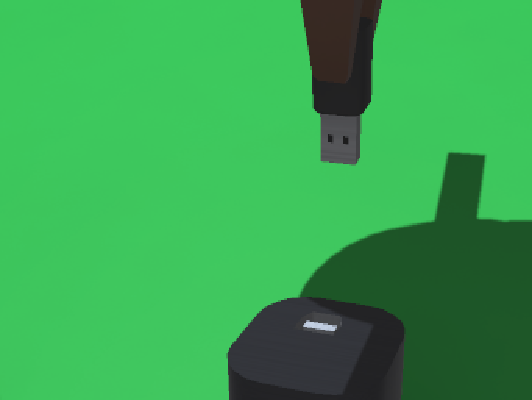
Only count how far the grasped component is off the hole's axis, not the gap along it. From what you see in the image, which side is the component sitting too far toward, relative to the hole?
The right
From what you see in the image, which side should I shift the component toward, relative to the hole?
The left
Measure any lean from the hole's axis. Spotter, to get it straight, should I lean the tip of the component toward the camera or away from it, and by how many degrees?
Toward the camera, 6°
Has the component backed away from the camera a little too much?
Yes
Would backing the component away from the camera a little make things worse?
Yes
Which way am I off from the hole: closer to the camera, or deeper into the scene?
Deeper into the scene.
